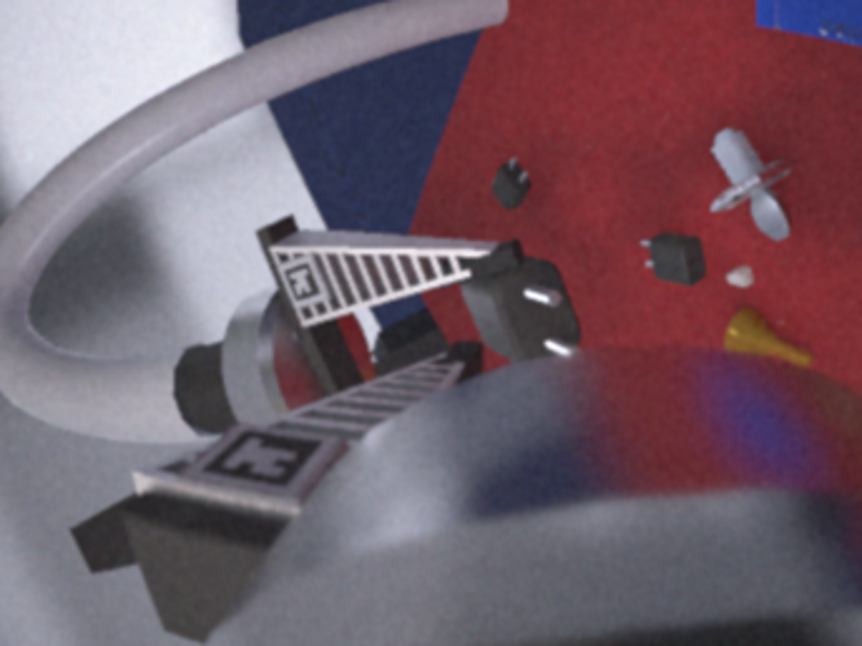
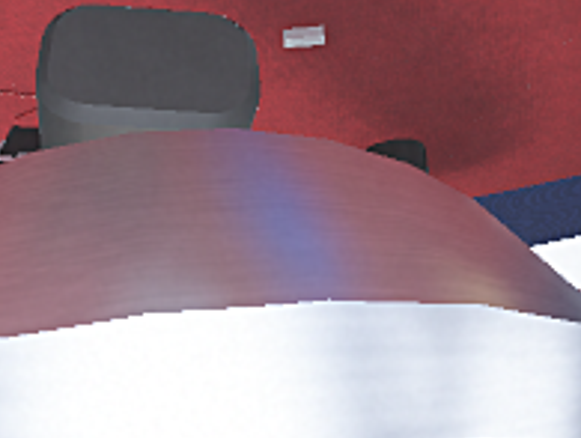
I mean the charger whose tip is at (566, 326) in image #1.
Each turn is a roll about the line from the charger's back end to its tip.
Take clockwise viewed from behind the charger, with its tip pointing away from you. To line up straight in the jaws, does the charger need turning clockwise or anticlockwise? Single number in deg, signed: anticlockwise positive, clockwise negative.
2
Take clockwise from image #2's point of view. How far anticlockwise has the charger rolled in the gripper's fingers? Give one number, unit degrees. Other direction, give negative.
-2
